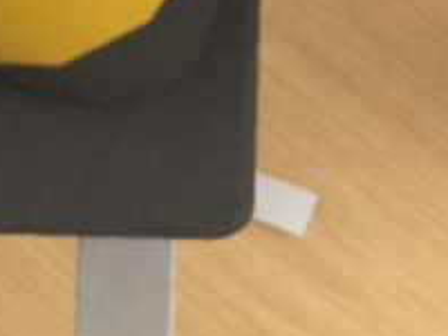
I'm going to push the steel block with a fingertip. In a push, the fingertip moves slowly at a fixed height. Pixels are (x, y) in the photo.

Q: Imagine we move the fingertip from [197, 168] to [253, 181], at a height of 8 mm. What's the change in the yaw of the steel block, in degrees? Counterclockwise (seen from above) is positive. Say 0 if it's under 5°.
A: -11
